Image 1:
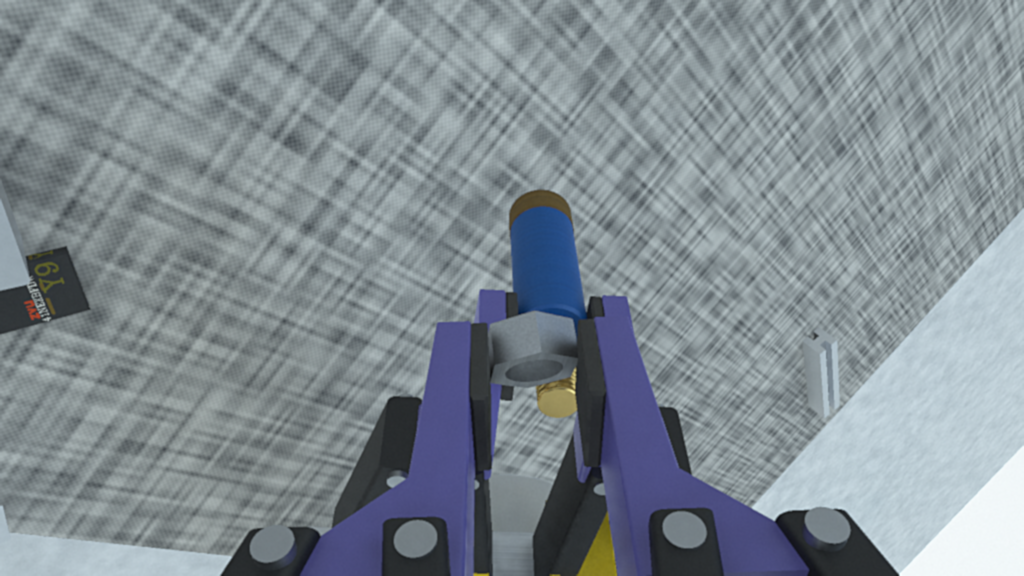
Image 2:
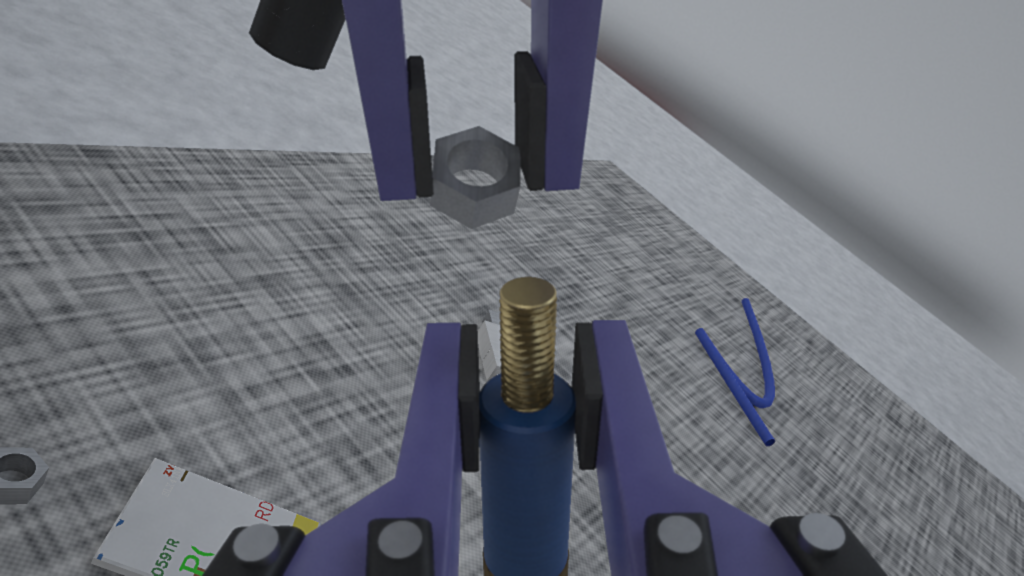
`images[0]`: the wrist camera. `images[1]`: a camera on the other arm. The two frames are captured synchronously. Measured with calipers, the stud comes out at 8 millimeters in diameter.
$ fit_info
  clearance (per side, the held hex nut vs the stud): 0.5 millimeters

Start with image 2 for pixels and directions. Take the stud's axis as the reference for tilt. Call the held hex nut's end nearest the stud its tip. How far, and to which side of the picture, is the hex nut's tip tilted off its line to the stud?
8° to the left

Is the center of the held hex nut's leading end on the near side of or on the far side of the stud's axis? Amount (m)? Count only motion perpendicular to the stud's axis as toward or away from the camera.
far side, 0.0209 m

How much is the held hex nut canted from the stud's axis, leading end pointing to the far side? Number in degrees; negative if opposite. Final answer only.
24

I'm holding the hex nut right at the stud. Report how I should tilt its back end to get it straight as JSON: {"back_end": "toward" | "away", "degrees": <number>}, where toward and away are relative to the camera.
{"back_end": "away", "degrees": 24}
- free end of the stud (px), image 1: (559, 403)
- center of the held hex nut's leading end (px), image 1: (528, 330)
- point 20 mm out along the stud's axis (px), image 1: (568, 496)
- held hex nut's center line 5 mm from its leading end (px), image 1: (532, 360)
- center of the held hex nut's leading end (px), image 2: (472, 191)
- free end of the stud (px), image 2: (528, 290)
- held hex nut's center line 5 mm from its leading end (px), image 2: (476, 170)
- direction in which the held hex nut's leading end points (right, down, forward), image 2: [-0.14, 0.52, 0.84]
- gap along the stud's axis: 0.0047 m
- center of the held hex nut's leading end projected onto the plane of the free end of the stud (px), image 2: (473, 218)
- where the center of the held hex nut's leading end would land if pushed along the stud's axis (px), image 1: (526, 311)

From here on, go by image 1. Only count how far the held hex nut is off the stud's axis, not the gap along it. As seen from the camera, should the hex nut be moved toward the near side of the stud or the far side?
far

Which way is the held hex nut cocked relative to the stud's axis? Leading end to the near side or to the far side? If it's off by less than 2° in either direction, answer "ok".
near side

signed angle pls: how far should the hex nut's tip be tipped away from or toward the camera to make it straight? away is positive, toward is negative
+25°
